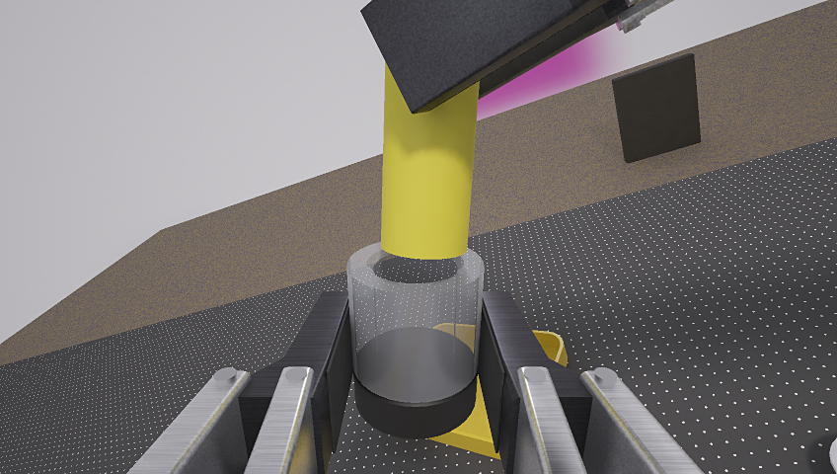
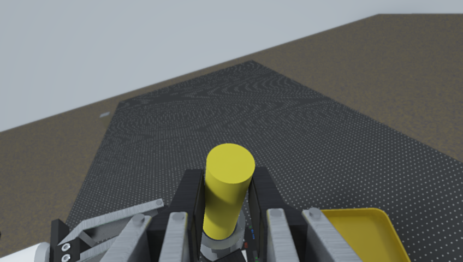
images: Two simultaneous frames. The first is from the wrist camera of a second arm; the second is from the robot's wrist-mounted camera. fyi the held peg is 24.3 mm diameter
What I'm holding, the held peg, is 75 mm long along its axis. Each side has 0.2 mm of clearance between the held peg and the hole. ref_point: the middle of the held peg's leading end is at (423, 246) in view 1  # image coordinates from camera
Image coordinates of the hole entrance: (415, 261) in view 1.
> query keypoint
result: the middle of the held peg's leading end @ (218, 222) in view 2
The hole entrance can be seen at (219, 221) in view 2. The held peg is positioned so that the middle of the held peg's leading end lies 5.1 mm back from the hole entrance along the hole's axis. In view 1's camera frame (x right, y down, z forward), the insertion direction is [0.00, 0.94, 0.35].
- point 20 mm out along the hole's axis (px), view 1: (415, 194)
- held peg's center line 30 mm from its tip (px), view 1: (429, 137)
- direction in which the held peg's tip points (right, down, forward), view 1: [-0.04, 0.97, 0.24]
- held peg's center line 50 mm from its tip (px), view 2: (225, 187)
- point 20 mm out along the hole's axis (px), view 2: (218, 209)
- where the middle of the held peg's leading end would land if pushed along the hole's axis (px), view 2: (219, 224)
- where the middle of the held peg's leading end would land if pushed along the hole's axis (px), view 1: (423, 263)
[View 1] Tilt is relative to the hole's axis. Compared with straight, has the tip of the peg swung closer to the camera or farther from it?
closer
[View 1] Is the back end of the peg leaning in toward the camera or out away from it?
away
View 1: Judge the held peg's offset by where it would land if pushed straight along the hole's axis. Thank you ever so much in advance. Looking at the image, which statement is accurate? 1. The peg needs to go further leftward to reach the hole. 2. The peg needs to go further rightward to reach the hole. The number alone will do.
1
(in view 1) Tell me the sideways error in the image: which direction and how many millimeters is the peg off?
Right, 2 mm
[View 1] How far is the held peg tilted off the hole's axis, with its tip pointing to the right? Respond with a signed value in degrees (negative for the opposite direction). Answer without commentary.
-2.3
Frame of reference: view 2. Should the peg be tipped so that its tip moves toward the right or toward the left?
Its tip should move toward the right.
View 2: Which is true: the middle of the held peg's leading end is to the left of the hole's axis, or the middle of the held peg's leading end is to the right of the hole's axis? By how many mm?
0 mm
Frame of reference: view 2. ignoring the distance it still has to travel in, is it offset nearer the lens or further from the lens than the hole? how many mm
nearer the lens, 3 mm
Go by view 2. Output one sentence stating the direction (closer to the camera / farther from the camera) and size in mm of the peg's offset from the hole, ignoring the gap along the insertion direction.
The peg is 3 mm closer to the camera.
